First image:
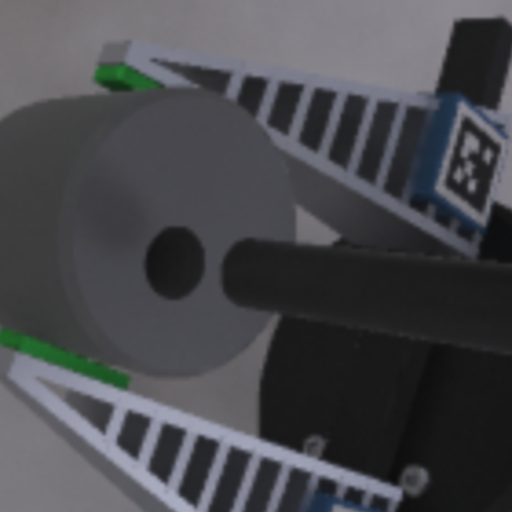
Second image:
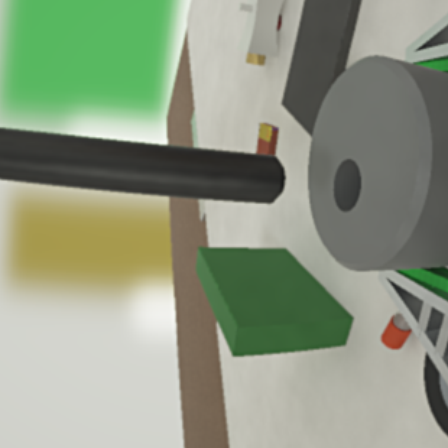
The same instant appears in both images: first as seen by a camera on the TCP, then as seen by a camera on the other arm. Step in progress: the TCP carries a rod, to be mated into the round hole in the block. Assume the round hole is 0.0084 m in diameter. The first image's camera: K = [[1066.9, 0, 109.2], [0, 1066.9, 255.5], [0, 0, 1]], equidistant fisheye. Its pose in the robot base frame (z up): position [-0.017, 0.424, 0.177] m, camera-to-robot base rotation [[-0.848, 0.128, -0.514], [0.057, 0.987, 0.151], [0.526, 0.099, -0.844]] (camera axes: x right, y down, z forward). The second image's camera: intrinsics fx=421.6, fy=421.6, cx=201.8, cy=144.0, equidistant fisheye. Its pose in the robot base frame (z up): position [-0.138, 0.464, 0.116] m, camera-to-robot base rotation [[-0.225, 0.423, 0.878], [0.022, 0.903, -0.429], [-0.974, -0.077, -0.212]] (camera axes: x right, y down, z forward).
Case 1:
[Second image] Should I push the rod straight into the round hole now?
Yes. It's lined up and straight, so push it straight in.
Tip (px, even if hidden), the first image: (240, 271)
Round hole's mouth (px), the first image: (175, 263)
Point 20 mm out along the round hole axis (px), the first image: (294, 279)
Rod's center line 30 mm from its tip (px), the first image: (467, 303)
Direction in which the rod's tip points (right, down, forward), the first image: [-0.53, -0.07, 0.85]
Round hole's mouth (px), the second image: (346, 185)
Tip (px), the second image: (279, 180)
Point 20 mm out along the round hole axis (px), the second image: (224, 175)
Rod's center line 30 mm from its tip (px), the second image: (68, 160)
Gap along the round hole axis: 11.6 mm
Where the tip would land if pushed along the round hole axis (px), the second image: (346, 185)
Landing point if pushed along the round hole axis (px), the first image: (175, 263)
